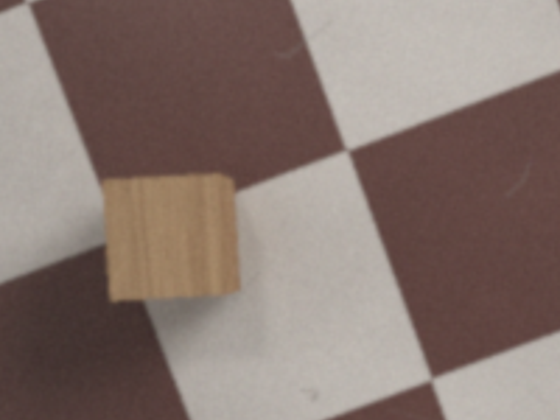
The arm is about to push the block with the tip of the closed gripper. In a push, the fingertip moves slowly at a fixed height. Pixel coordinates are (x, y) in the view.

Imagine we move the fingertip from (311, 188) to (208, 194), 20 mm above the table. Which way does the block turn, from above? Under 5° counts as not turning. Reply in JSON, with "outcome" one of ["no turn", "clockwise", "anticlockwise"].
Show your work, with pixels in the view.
In the view, it goes mostly left.
The center of mass is at (175, 238). Projected to the push's height, it's at (170, 238).
The push's line passes above the center of mass.
Pushing left, above the center of mass, turns it counterclockwise.
Answer: {"outcome": "anticlockwise"}
